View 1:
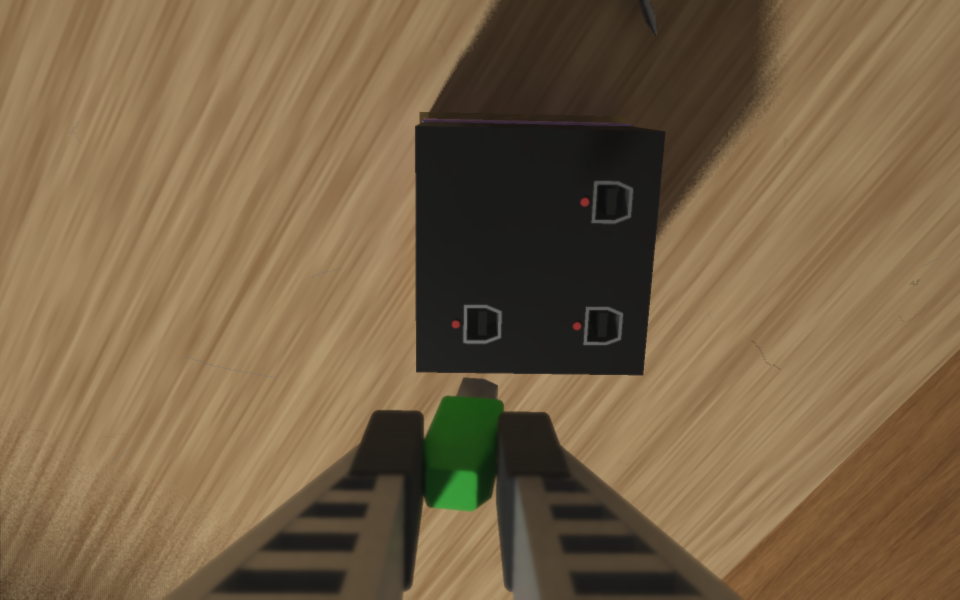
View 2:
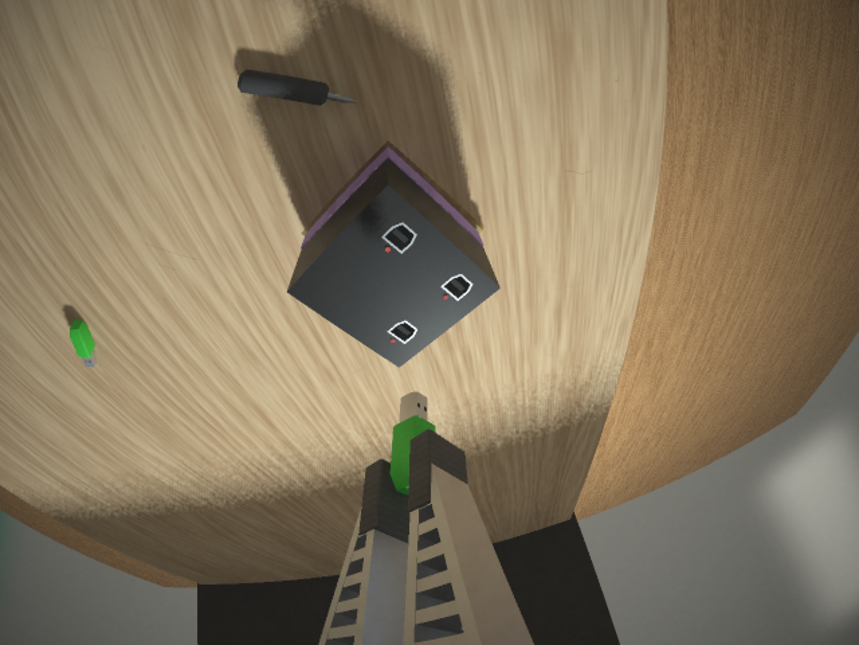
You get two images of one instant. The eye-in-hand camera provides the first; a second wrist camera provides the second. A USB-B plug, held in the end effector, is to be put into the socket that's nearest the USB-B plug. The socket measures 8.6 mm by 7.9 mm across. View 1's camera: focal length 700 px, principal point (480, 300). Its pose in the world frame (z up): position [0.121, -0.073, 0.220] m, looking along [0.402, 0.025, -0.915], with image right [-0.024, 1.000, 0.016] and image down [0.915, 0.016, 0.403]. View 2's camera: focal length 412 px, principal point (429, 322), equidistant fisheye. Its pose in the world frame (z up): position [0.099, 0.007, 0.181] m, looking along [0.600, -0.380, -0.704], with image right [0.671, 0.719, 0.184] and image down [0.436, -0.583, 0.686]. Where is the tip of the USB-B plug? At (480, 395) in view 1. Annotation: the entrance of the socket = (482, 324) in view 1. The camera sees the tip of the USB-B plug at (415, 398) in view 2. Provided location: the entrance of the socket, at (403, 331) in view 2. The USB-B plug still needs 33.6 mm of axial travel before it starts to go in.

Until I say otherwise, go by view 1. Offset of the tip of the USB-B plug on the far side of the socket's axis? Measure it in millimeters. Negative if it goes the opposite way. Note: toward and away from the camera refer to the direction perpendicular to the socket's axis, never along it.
5
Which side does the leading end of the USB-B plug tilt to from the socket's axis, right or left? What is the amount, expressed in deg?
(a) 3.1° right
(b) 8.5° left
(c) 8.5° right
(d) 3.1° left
c
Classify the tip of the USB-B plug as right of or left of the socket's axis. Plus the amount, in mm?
1 mm left
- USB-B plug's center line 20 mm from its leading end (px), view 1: (466, 440)
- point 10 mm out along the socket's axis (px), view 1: (483, 337)
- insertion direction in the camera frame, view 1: [-0.02, -0.27, 0.96]
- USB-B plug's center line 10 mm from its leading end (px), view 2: (414, 421)
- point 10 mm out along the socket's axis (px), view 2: (404, 347)
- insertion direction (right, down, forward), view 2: [-0.09, -0.62, 0.78]
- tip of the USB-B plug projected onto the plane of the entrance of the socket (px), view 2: (410, 338)
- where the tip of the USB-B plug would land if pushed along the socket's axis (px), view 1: (477, 342)
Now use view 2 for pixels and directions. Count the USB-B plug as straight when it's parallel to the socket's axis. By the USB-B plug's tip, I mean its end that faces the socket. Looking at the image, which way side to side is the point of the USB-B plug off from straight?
Right
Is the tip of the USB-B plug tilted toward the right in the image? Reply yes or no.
yes
